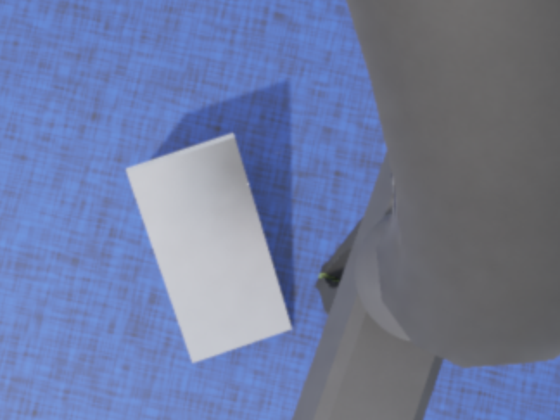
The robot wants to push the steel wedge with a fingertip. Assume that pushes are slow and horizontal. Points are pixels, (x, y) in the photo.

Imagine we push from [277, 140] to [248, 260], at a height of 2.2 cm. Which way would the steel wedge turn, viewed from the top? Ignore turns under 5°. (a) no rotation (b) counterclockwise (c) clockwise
c
